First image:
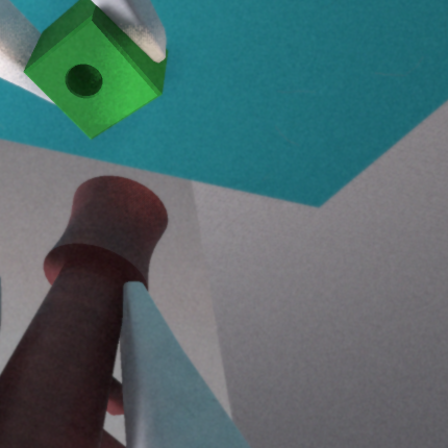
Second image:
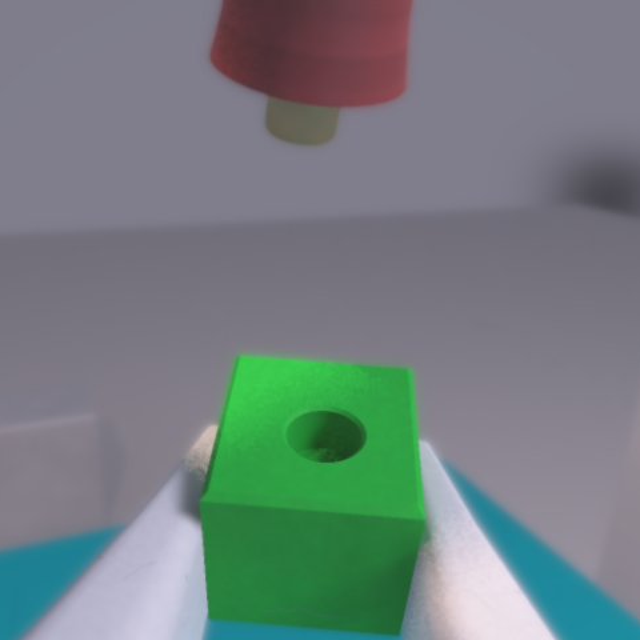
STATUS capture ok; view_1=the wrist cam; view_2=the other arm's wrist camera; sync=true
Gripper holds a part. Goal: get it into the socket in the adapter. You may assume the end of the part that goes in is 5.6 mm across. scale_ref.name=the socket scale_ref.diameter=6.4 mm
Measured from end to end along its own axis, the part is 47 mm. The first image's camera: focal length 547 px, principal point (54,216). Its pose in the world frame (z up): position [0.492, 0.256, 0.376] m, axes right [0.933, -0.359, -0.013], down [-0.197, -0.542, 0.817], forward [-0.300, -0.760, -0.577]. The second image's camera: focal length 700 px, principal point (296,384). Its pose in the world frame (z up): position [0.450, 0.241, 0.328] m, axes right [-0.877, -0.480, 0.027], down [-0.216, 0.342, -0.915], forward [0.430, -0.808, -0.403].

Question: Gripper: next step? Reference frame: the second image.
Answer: Swing the part's rear end 6° left and 4° to the far side, pivoting on its leading end. Move the part 3.3 mm right and 11.4 mm to the near side. Then slide it straight in.
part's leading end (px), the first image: (127,191)
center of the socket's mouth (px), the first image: (84,81)
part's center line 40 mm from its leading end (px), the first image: (36,439)
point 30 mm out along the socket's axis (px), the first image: (47,195)
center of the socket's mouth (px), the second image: (324,432)
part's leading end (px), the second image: (299,130)
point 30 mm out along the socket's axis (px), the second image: (355,38)
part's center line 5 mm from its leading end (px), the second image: (309,63)
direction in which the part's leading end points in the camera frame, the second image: [-0.14, 0.73, 0.67]
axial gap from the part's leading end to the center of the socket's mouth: 20.9 mm
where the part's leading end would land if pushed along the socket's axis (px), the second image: (291,350)
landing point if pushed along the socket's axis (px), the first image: (140,114)
